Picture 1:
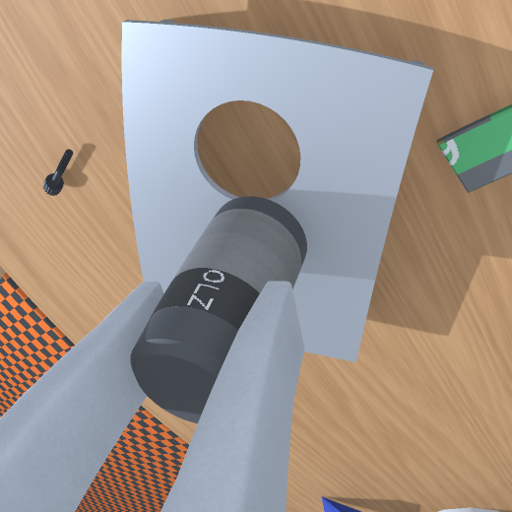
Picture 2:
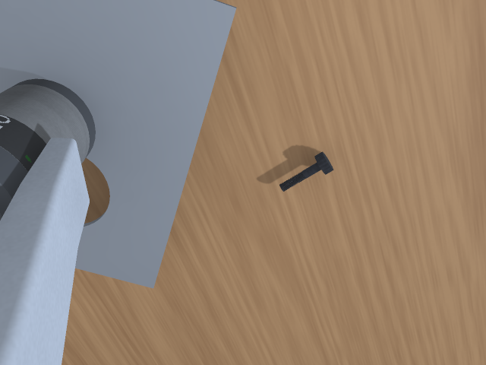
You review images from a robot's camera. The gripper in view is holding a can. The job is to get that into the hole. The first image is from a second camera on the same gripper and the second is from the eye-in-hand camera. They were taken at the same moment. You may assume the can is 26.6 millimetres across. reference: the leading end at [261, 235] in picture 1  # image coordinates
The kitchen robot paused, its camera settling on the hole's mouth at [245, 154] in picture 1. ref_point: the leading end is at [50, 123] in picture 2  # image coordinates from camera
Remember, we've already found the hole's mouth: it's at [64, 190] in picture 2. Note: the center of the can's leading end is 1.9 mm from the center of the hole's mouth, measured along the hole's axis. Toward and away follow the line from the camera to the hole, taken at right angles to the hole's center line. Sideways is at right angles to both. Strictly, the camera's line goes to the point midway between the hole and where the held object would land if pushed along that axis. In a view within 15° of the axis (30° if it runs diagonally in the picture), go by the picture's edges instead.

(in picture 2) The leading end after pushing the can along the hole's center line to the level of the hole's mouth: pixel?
[53, 121]
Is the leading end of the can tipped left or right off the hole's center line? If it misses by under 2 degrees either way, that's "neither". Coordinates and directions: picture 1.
neither
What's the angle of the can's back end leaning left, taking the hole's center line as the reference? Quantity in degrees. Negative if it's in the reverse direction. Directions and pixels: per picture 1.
1
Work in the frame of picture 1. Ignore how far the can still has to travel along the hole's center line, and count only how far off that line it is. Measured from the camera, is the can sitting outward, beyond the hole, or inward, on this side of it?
Outward
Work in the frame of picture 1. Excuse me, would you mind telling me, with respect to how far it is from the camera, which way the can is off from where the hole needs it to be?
Too far from the camera
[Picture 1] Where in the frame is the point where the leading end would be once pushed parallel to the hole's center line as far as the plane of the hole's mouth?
[263, 231]
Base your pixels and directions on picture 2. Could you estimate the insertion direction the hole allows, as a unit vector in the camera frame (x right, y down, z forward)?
[0.02, -0.47, 0.88]
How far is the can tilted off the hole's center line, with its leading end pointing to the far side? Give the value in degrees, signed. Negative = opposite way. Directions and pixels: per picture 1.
-1
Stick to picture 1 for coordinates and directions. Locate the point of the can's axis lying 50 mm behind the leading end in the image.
[186, 389]
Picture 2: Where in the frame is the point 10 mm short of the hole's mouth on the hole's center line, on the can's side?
[51, 206]
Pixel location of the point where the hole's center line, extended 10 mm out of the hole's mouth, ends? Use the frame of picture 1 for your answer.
[230, 174]
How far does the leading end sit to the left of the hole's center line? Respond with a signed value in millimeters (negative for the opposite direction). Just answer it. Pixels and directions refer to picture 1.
-14.6
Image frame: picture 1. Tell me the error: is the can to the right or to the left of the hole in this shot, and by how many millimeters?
To the right, 14.6 millimeters
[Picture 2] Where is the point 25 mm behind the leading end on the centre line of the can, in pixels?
[8, 160]
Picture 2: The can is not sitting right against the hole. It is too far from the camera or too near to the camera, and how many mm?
Too near to the camera, by 16.2 mm.
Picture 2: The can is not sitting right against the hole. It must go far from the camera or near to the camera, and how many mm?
Far from the camera, by 16.2 mm.
